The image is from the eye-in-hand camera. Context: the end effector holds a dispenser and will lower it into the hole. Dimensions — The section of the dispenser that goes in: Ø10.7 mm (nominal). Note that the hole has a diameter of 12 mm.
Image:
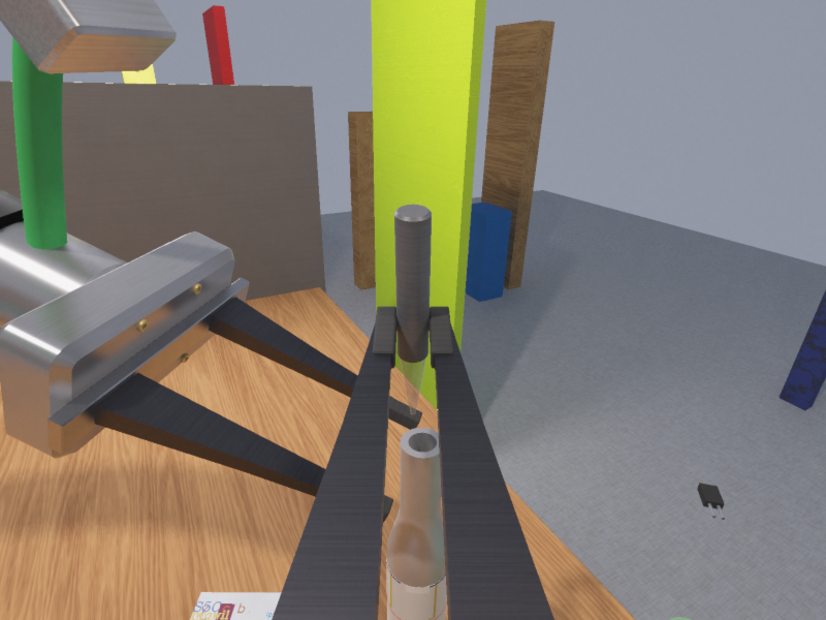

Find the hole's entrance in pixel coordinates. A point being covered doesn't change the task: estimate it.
[422, 442]
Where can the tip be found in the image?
[412, 413]
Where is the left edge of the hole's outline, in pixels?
[408, 441]
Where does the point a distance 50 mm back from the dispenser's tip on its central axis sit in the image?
[412, 324]
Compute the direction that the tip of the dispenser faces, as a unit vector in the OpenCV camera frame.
[0.00, 0.81, 0.58]
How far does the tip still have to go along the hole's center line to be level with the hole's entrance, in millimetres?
3.4 mm
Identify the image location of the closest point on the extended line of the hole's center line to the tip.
[422, 435]
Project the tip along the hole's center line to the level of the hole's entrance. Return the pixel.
[412, 419]
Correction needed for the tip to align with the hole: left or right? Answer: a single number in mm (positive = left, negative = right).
-4.5
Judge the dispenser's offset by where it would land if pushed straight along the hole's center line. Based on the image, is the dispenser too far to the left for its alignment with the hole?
Yes
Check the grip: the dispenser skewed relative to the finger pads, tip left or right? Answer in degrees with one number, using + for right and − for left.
0
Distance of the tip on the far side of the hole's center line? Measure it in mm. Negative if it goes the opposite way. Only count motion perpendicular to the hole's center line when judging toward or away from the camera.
14.7
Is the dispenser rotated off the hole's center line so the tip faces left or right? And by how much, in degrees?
Right, 1 deg
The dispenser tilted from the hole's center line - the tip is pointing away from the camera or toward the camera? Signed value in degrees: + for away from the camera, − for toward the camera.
10
